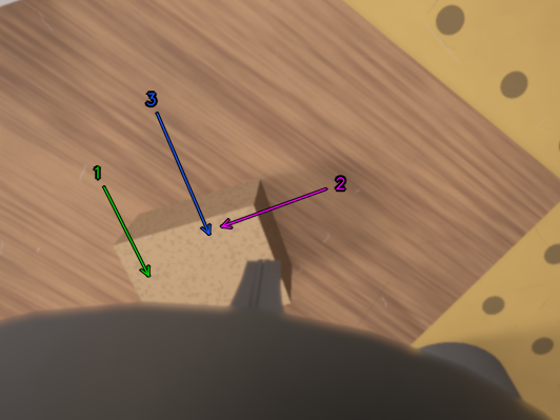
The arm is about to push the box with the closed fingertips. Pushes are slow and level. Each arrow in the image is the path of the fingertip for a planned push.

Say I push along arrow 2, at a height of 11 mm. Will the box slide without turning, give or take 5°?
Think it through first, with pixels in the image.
The push goes from [326, 188] to [221, 226].
In the image, it goes mostly left.
The center of mass is at [211, 256]. Projected to the push's height, it's at [213, 250].
The push's line passes above the center of mass.
Pushing left, above the center of mass, turns it counterclockwise.
Answer: No
